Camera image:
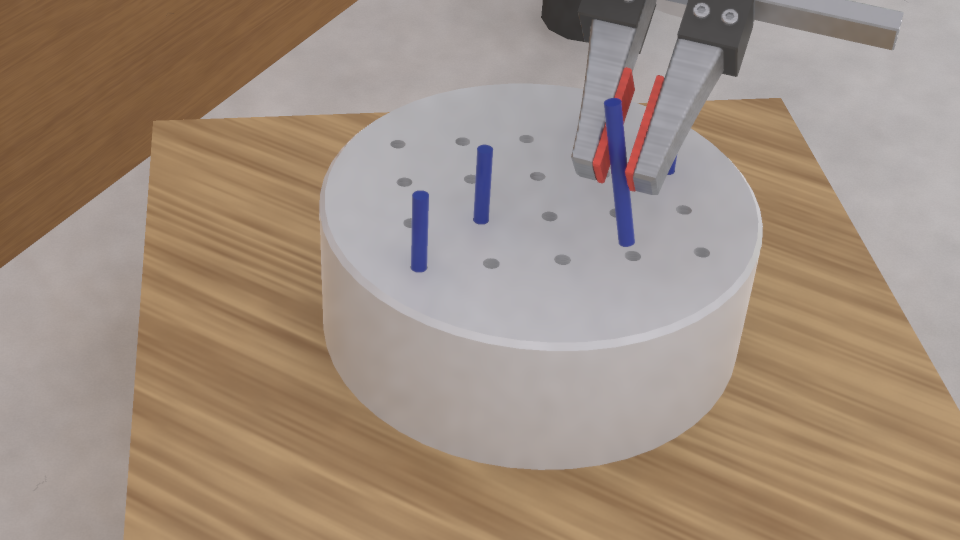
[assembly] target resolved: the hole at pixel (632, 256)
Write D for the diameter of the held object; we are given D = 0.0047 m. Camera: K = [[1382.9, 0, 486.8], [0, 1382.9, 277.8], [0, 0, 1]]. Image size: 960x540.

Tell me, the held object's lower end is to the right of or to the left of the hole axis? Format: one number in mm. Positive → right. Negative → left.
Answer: -2.3
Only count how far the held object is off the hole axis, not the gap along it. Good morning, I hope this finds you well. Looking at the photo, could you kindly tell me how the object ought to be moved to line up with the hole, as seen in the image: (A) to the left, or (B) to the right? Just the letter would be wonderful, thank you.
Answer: B
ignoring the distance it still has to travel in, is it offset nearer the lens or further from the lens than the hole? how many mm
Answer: nearer the lens, 7.7 mm
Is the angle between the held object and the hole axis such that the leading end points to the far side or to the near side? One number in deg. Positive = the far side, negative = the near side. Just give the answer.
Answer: -2
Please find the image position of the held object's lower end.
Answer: [626, 242]
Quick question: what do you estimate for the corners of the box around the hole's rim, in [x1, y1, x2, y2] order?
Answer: [624, 250, 640, 261]
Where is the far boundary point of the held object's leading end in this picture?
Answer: [627, 237]
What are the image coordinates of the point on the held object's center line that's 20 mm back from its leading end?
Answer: [620, 183]
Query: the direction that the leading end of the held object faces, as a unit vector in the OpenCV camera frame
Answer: [0.14, 0.81, 0.58]
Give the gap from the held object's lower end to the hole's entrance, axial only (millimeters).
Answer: 10.6
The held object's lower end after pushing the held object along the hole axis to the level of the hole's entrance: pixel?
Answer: [622, 270]
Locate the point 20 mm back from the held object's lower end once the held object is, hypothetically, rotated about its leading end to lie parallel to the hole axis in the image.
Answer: [635, 185]
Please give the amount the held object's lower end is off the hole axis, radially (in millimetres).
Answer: 8.0
